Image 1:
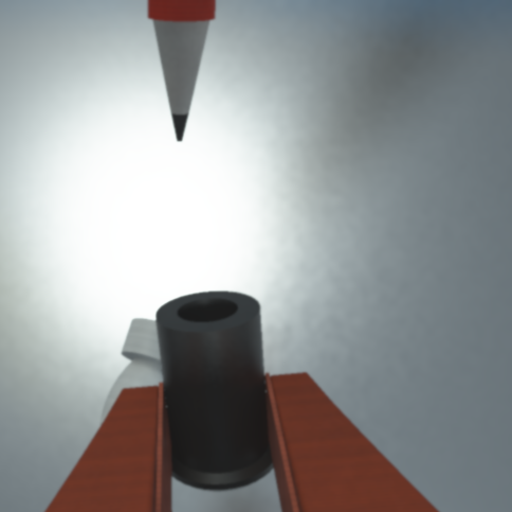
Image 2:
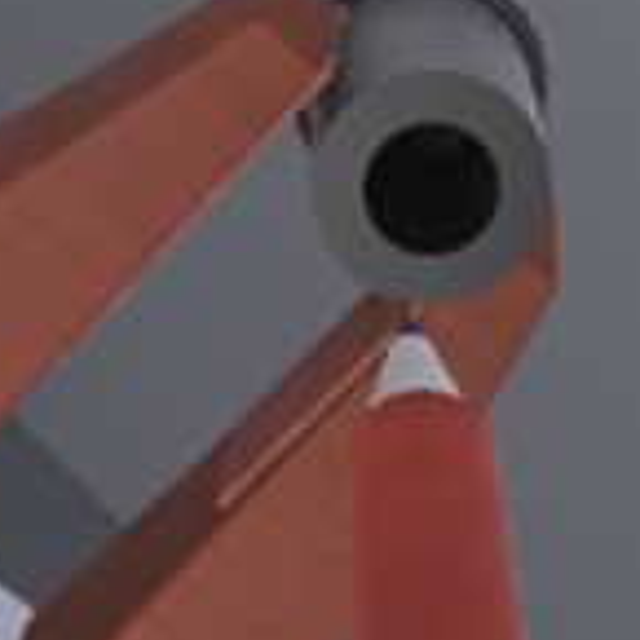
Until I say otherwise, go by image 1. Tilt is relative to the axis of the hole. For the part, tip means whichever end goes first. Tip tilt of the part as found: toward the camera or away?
As found, the tip is tilted 6° away from the camera.

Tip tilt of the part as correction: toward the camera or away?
As correction, the tip should be tilted 6° toward the camera.

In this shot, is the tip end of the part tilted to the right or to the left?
It's tilted to the left.

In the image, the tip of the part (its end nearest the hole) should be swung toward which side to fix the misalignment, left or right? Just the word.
right

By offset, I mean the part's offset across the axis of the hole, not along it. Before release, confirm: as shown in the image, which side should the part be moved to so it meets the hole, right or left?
Right

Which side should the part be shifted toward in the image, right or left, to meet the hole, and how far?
Right, 1.7 mm

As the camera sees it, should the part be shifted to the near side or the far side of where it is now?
the far side

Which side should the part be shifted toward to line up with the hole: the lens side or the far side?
the far side

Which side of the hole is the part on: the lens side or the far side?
the lens side
